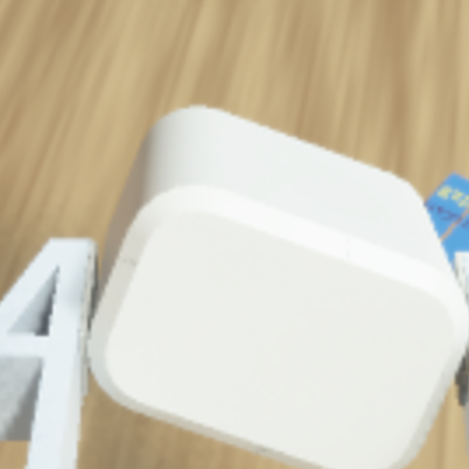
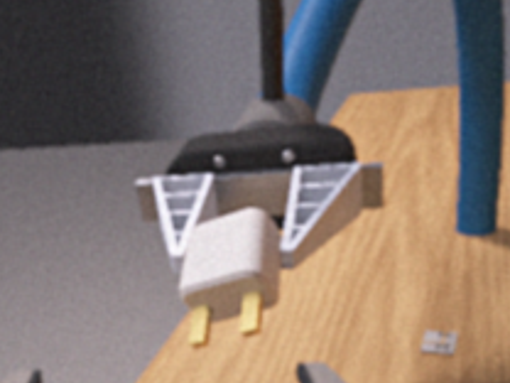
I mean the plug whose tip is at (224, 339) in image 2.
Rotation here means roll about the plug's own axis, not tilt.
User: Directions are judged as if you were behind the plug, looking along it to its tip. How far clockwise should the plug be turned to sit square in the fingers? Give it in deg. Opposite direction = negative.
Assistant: -19
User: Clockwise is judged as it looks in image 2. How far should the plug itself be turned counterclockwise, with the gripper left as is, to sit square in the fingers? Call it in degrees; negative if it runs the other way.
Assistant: -19
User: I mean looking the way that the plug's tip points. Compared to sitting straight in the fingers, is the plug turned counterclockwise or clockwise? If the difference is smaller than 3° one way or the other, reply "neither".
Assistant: Clockwise
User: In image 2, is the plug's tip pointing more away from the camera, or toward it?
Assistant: Toward
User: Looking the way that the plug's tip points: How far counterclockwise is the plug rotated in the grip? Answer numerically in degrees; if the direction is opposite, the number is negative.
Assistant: -19
